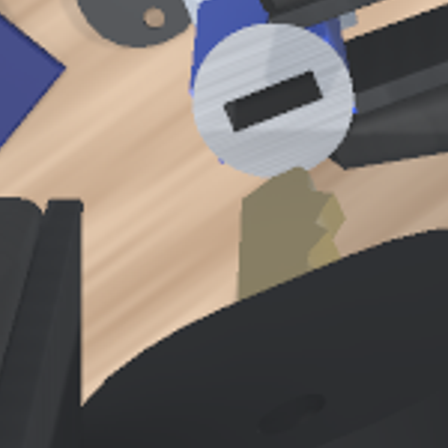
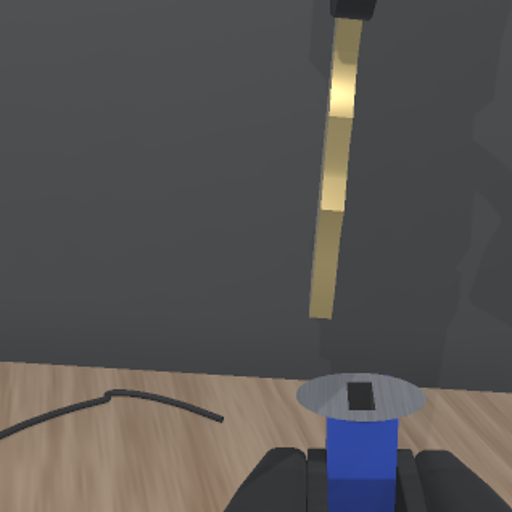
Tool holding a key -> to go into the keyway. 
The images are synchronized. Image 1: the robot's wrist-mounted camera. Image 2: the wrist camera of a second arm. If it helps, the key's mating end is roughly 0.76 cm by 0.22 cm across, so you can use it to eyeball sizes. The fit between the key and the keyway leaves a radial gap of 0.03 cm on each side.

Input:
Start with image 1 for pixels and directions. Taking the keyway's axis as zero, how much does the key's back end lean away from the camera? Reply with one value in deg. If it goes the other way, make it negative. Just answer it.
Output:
-4
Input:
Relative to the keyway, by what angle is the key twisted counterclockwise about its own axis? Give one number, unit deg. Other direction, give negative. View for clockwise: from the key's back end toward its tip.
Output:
1
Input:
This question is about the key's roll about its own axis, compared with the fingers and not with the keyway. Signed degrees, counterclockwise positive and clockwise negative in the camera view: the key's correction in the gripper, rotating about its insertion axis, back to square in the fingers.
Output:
-25°
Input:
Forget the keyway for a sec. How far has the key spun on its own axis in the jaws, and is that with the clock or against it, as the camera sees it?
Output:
25 degrees against the clock
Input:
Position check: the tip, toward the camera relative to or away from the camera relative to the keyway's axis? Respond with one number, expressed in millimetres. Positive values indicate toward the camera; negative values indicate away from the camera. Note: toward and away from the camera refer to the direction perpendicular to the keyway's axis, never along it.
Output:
-4.3
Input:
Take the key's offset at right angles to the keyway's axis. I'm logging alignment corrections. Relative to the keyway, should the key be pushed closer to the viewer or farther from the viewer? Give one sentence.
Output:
It should be pushed closer to the viewer.
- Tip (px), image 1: x=291, y=183
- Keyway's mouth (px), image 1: x=273, y=101
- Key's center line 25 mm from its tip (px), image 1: x=295, y=282
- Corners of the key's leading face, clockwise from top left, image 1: x=272, y=176, x=298, y=165, x=309, y=190, x=283, y=201
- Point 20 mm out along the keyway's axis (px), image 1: x=276, y=181
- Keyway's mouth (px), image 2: x=360, y=395
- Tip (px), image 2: x=320, y=314
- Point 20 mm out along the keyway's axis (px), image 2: x=366, y=206
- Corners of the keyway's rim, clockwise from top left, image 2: x=346, y=381, x=371, y=382, x=375, y=410, x=348, y=410
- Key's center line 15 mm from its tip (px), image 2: x=334, y=168
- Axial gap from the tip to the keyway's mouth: 8.7 mm
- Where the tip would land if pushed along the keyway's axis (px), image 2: x=318, y=394
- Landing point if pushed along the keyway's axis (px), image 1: x=288, y=148
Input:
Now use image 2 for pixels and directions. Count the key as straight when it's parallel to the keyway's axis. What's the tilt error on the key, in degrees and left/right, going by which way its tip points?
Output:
4° left
